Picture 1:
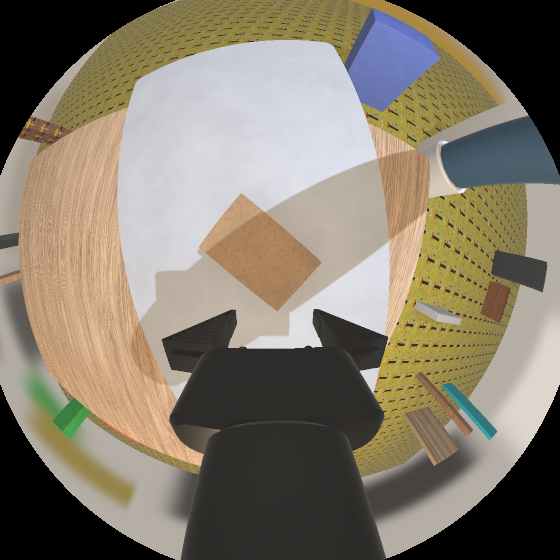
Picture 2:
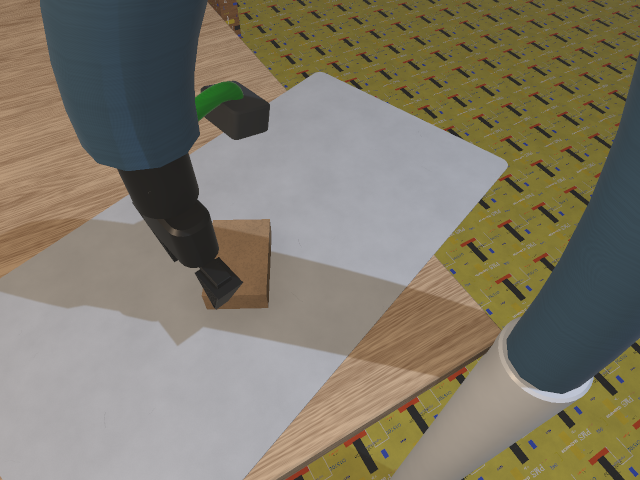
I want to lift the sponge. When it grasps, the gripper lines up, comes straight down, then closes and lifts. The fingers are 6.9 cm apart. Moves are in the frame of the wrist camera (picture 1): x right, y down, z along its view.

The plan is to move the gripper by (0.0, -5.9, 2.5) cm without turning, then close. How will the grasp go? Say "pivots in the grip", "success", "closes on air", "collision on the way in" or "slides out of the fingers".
collision on the way in

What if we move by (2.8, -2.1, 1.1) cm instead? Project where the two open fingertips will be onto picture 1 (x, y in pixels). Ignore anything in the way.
(267, 292) and (338, 291)

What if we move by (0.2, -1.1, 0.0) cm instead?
(238, 305) and (315, 304)
